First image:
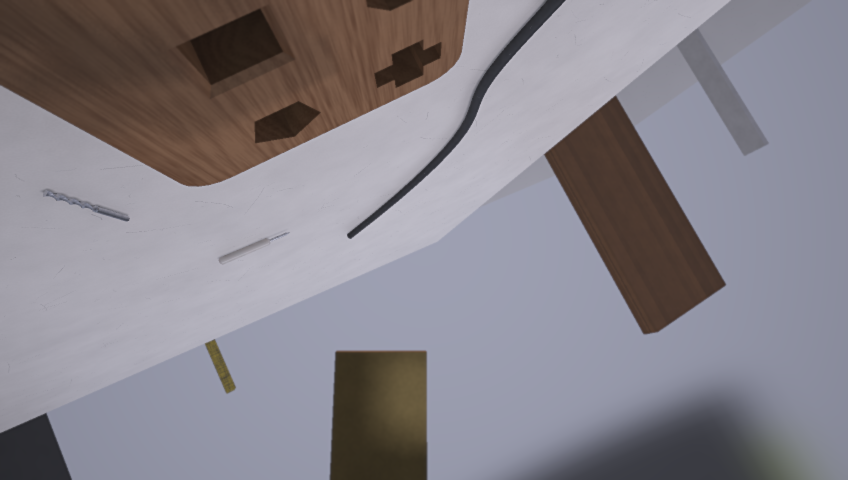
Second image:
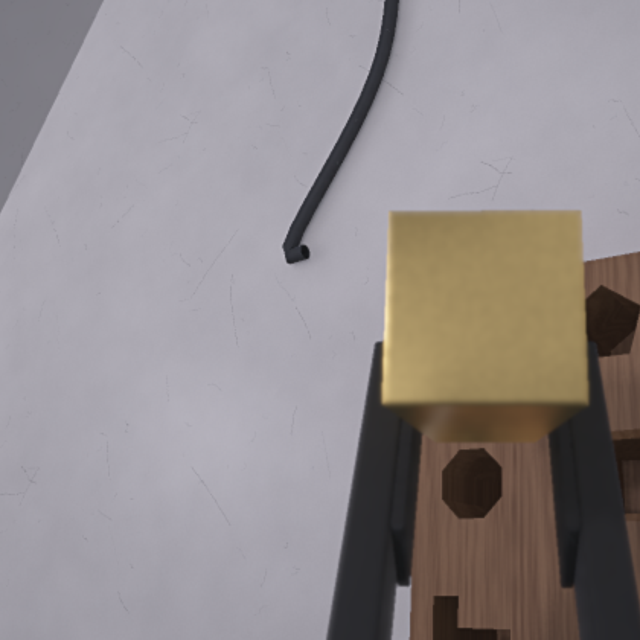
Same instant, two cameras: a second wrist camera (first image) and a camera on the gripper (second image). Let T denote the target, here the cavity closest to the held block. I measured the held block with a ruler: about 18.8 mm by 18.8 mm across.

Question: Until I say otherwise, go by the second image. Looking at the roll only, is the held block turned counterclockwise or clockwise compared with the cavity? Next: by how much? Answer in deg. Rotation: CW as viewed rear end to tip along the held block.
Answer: 2° clockwise
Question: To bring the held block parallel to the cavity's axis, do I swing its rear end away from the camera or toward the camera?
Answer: Away
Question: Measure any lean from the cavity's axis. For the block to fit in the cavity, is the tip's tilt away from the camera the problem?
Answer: Yes
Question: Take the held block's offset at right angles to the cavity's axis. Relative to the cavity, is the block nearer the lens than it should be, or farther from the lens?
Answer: Farther
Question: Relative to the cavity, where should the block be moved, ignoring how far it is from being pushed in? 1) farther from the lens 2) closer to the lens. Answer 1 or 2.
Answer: 2
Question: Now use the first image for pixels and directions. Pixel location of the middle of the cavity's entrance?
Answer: (236, 55)
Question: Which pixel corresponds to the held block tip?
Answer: (384, 353)
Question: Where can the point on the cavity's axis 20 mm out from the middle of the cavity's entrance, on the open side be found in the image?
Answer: (273, 131)
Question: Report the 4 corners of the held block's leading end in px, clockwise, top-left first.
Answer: (335, 350), (427, 350), (426, 355), (348, 355)
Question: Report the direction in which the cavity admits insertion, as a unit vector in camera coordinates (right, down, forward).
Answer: [-0.45, -0.88, 0.13]
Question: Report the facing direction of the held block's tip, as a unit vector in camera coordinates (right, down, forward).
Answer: [0.00, -0.96, 0.26]
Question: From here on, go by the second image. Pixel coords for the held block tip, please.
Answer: (485, 392)
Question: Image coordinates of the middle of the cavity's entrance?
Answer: (612, 475)
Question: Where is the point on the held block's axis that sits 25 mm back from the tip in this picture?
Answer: (485, 376)
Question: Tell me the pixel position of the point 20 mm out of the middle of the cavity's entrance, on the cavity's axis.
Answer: (586, 465)
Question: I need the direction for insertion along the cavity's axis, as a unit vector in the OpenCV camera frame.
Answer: [0.47, 0.32, 0.82]
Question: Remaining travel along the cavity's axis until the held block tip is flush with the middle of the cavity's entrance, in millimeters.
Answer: 74.5 mm
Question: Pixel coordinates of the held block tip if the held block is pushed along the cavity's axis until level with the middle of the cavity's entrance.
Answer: (609, 449)
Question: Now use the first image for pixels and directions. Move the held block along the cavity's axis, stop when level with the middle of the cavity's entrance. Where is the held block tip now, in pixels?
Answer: (248, 69)
